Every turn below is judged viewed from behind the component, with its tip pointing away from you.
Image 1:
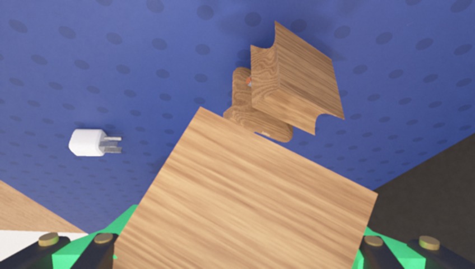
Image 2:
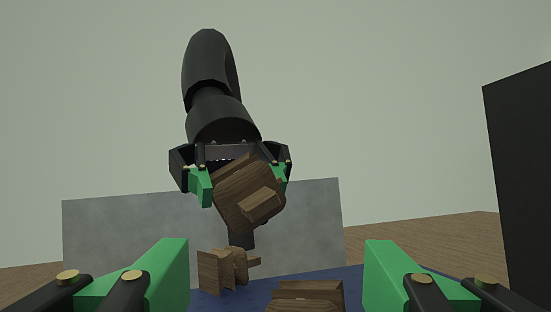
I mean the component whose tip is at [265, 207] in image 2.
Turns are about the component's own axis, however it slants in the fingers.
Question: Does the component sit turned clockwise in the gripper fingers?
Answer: yes
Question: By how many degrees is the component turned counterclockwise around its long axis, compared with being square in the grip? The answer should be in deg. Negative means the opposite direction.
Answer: -27
